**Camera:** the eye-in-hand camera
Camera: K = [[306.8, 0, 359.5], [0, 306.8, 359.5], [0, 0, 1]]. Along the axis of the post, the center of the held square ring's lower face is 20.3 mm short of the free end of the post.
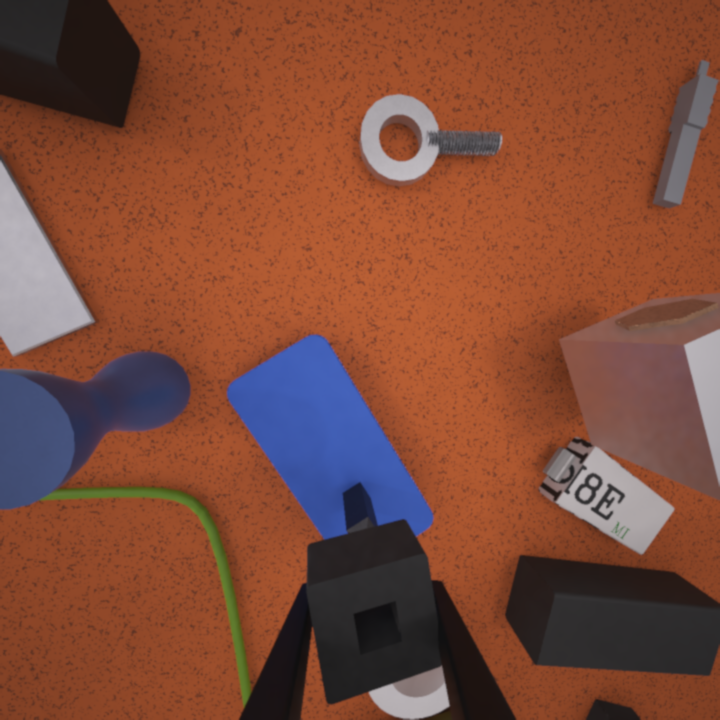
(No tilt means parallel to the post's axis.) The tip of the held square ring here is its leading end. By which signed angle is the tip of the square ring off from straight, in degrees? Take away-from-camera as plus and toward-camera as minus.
+3°

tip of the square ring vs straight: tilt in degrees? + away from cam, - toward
+3°

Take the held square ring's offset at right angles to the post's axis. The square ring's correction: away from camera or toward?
Away from the camera.

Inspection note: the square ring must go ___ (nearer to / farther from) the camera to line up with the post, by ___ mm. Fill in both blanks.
Farther from, 4.6 mm

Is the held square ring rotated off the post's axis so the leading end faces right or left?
left

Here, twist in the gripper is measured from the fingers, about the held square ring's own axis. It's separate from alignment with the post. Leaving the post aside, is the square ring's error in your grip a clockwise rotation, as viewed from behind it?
No

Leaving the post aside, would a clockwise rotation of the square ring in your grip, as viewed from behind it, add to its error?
No

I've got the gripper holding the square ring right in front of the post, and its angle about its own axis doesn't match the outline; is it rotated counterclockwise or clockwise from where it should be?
It's rotated 22° clockwise from where it should be.

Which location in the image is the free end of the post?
[364, 537]

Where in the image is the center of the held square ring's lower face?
[365, 578]

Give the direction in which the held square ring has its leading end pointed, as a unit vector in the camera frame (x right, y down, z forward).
[-0.17, -0.03, 0.99]

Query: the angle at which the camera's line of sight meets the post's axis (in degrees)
36

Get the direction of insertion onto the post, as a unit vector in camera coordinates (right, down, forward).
[-0.11, -0.10, 0.99]

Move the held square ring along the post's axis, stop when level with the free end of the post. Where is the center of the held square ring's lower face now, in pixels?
[357, 524]
